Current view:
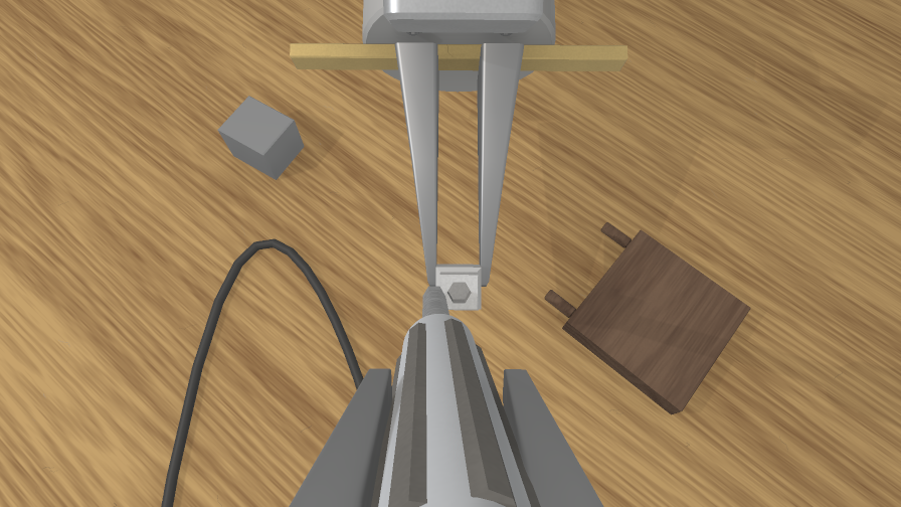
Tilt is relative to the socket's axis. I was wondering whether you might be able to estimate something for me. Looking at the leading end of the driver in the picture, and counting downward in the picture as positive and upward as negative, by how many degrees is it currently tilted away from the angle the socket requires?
-2°
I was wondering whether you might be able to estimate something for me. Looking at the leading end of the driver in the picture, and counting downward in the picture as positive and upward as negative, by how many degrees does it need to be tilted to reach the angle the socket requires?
+2°
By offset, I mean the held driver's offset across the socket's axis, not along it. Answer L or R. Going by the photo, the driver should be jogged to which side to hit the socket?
R
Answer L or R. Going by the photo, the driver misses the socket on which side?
L
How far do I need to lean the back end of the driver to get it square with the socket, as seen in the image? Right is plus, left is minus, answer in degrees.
-2°
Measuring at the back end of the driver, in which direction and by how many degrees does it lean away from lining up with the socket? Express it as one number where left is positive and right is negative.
-2°
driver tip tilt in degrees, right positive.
-2
